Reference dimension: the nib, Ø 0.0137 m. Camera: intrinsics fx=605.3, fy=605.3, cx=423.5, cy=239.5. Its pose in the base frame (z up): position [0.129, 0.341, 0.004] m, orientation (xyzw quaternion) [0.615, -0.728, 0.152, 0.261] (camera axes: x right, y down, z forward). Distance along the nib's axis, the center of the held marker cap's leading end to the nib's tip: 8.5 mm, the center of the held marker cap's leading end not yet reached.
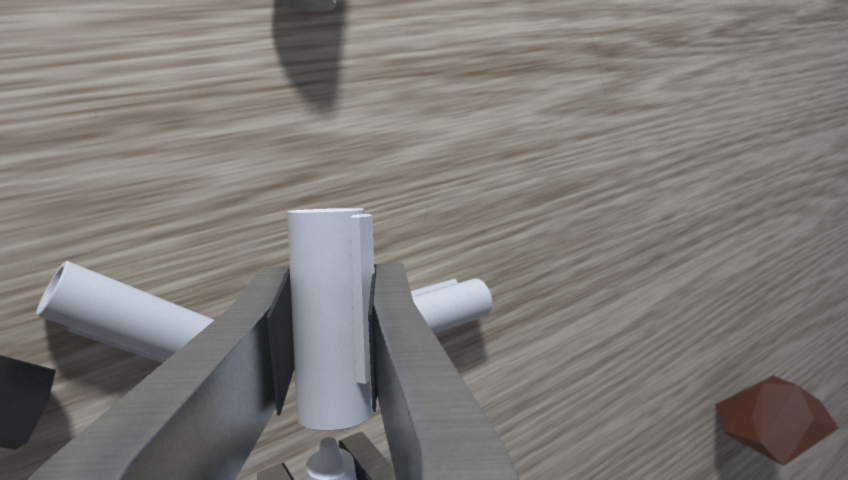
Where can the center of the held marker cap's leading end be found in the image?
(334, 416)

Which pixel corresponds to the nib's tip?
(328, 442)

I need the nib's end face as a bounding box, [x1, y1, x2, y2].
[320, 437, 336, 447]

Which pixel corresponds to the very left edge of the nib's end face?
(320, 443)

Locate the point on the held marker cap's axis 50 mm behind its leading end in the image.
(326, 217)

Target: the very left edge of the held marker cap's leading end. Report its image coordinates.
(297, 419)

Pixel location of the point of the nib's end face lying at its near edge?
(328, 447)

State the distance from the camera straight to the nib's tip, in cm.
16.6 cm

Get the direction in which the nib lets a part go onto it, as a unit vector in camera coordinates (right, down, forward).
[0.01, 0.94, 0.33]

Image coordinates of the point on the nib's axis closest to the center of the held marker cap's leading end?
(326, 414)

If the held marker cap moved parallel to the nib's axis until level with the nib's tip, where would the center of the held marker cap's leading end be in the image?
(336, 444)

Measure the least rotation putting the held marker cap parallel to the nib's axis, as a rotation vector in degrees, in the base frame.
[-1, -12, 7]

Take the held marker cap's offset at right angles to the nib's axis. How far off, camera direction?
1.3 mm too close to the camera.

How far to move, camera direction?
1.3 mm away from the camera.

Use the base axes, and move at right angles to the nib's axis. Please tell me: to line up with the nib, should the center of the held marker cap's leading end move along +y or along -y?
+y

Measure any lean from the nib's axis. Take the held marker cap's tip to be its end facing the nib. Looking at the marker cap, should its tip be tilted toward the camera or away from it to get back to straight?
away

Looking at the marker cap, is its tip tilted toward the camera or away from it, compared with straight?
toward

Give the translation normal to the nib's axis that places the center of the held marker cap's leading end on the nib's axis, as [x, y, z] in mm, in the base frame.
[0.3, 1.3, -2.0]

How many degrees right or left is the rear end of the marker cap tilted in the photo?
2° right.

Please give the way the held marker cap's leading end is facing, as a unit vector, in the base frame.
[-0.99, 0.12, 0.04]

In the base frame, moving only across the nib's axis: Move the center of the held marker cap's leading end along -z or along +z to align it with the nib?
-z

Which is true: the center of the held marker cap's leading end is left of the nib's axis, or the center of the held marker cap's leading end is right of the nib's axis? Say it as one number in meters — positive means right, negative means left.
0.0021
